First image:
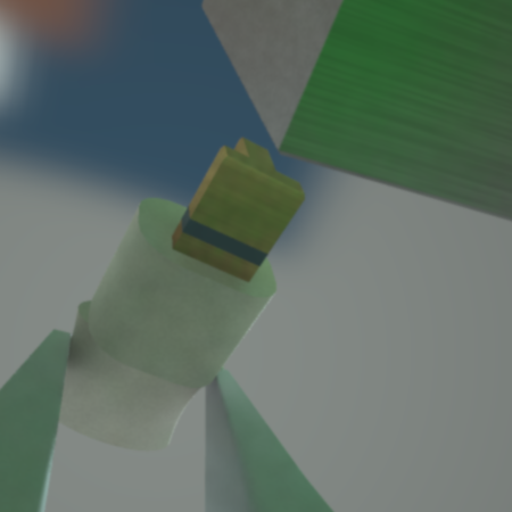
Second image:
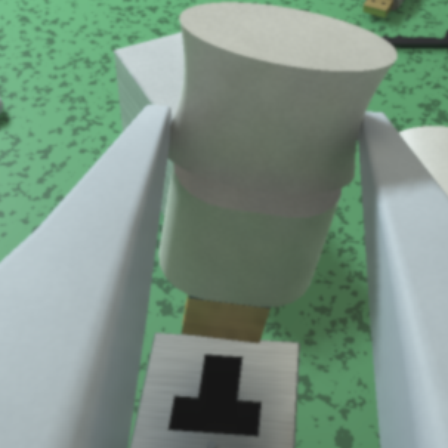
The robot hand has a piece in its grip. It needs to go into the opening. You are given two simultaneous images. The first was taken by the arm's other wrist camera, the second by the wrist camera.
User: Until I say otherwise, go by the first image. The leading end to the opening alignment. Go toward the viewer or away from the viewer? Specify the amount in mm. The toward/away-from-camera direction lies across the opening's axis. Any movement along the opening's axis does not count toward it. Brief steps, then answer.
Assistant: The first image: leading end at (260, 158), opening at (318, 65)
The second image: leading end at (222, 308), opening at (218, 392)
Let g be the gap along the axis, d the offset away from the first image's camera, and s the offset to the right in the first image
s ≈ -2.9 mm
In the first image it looks 17.6 mm out along the axis: 0.99 g - 0.15 d = 17.6
In the second image it looks 17.4 mm out along the axis: 0.54 g + 0.83 d - 0.17 s = 17.4
Solving: g = 19.0 mm, d = 8.0 mm
=> toward, 8.0 mm
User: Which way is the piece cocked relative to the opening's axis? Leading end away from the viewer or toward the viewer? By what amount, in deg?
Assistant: away, 3°
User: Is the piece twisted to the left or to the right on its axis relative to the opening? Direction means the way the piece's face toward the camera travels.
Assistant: left
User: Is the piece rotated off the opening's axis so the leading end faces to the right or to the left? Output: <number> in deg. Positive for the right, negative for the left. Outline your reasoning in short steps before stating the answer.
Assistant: Leading end at (260, 158)
50 mm back along its center line: (144, 352)
If it were straight, that would be at (176, 360)
The difference has a component of 32.7 px to the left
At about 4.35 px/mm, that's 32.7 / 4.35 = 7.5 mm
Its back end leans asin(7.5 / 50) = 9° that way, so its leading end points to the right
=> 9
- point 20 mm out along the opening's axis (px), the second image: (217, 338)
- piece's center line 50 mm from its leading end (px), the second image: (264, 139)
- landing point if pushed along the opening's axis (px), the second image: (223, 359)
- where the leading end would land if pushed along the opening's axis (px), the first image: (305, 50)
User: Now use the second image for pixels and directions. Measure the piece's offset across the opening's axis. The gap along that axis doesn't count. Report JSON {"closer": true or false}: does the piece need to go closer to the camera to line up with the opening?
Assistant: {"closer": true}
